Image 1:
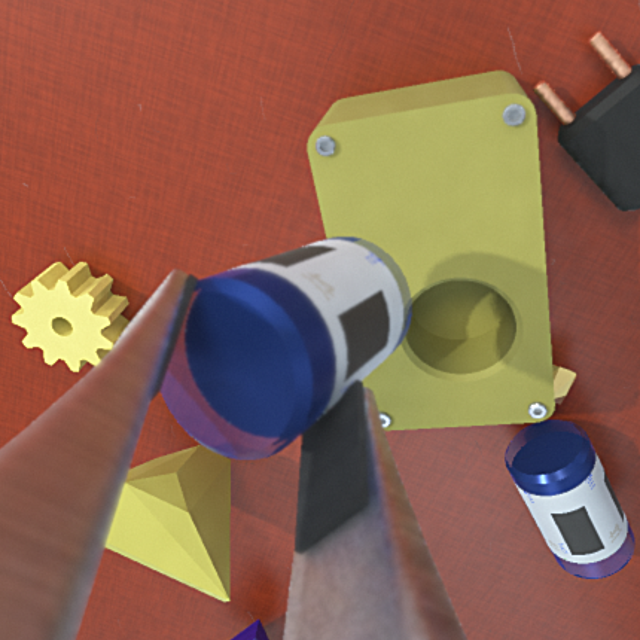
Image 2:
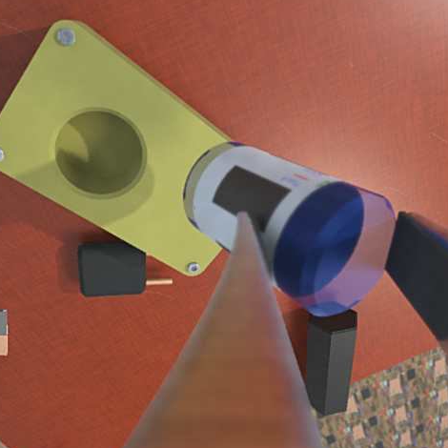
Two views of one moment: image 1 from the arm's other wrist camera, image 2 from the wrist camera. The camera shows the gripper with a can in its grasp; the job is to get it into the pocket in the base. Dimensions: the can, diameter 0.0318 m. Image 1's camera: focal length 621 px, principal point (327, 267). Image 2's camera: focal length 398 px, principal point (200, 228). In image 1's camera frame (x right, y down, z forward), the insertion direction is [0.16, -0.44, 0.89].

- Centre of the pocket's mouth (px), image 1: (459, 331)
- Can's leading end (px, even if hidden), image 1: (351, 300)
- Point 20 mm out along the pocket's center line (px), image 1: (462, 369)
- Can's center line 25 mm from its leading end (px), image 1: (304, 326)
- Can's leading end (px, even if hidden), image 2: (221, 187)
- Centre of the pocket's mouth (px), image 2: (99, 155)
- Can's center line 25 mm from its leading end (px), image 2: (271, 214)
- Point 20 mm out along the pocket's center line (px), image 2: (97, 172)
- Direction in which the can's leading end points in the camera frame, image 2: [-0.53, -0.39, 0.75]
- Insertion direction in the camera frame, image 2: [-0.18, -0.45, 0.87]
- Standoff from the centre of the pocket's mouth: 35 mm
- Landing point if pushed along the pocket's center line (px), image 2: (201, 156)
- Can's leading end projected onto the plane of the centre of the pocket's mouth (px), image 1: (366, 241)

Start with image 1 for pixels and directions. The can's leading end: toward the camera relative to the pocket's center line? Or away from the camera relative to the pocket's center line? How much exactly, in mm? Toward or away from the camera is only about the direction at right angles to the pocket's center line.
Toward, 28 mm

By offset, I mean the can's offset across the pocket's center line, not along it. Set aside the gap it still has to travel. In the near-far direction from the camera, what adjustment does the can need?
Move it farther from the camera.

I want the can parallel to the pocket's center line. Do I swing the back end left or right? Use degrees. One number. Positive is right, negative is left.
16

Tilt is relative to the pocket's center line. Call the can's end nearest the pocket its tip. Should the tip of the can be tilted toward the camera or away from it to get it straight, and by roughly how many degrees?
Toward the camera, 14°

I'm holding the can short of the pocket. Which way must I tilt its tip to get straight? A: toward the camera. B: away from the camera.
A
